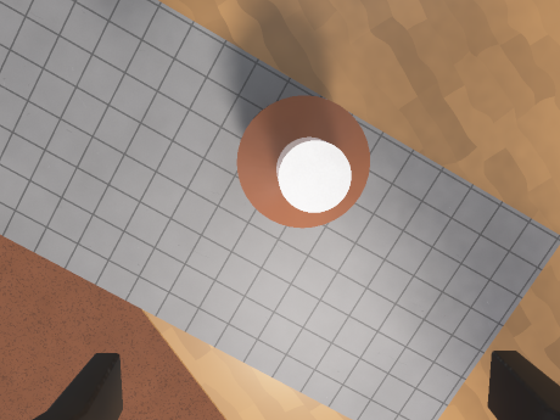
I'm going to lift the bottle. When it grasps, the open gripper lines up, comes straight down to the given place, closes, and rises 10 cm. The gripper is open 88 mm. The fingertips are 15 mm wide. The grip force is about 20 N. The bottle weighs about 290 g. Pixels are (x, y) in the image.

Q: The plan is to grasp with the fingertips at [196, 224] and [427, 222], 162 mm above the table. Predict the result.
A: The fingers miss it, and close on air.
